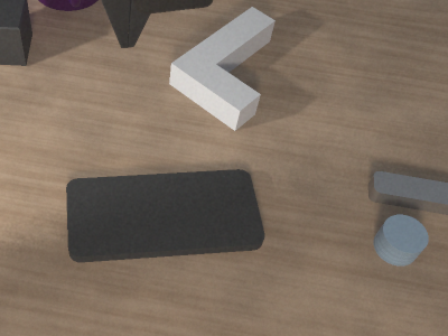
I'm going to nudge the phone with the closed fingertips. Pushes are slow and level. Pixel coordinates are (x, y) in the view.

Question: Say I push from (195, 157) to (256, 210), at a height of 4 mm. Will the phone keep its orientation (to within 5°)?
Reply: No
